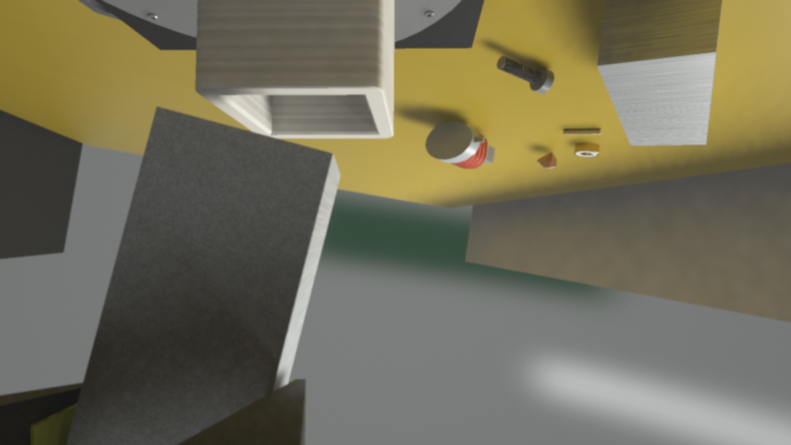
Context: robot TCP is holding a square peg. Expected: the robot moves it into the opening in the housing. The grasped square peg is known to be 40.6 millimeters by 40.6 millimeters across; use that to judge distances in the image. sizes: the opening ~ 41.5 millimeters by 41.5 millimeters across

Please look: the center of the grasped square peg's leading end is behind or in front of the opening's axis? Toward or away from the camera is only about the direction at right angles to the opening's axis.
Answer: In front

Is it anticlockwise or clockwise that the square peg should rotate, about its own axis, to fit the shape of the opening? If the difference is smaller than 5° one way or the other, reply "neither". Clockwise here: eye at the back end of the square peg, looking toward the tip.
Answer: Anticlockwise

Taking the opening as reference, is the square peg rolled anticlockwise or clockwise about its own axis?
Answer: Clockwise

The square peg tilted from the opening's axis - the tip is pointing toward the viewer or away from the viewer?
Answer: Toward

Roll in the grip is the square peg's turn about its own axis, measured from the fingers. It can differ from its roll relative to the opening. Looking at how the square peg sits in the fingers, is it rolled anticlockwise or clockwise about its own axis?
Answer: Clockwise

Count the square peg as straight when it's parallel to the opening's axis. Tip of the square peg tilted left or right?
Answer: Right

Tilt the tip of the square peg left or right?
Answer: Left

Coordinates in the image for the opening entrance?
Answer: [310, 117]

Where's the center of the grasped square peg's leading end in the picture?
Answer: [266, 147]

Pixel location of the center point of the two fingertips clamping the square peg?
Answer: [214, 397]

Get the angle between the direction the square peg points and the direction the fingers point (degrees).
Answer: 89

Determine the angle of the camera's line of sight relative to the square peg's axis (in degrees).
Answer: 83

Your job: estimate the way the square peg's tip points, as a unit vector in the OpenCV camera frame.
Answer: [0.24, -0.97, 0.03]

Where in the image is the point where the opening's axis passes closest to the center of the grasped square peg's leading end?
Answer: [309, 165]

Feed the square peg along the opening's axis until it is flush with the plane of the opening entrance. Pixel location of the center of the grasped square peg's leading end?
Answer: [267, 89]

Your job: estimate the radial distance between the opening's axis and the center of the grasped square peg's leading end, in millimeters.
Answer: 26.2
